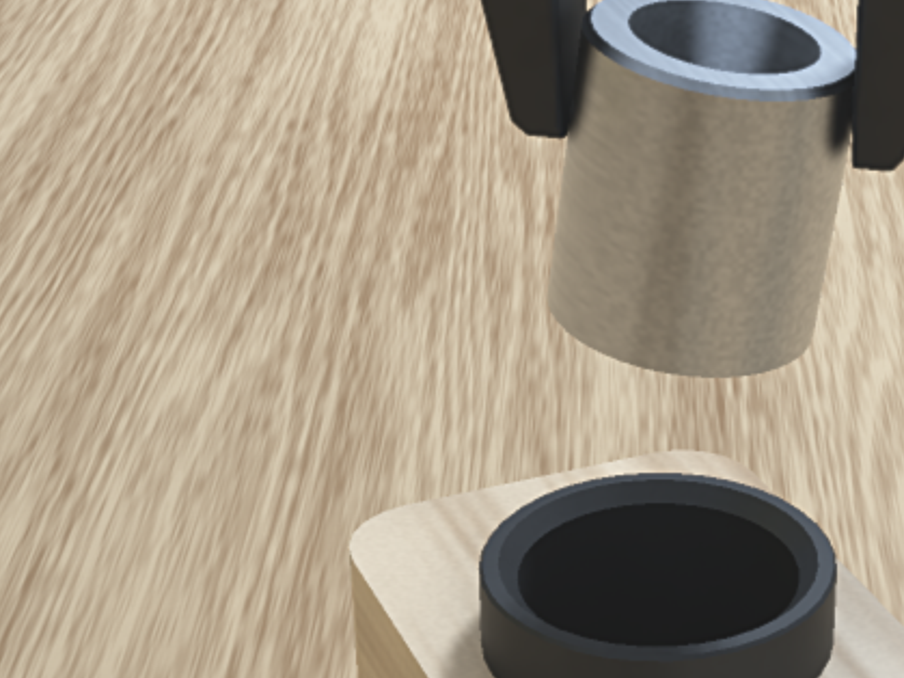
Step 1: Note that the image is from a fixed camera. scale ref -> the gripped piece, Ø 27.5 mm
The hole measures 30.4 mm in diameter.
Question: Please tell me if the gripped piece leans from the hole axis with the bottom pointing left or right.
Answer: Left
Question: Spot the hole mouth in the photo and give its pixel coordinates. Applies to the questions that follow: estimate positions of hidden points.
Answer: [659, 558]
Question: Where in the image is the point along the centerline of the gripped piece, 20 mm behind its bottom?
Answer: [710, 132]
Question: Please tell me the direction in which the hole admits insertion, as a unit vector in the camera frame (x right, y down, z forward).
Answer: [-0.06, 0.89, 0.46]
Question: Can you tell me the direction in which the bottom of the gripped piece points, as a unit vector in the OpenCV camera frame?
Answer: [-0.19, 0.86, 0.47]
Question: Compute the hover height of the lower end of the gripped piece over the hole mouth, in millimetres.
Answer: 29.3
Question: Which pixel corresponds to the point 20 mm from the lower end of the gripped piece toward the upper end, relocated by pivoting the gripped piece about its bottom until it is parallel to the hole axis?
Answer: [683, 128]
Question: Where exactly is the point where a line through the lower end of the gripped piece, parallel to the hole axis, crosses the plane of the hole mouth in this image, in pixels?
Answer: [678, 554]
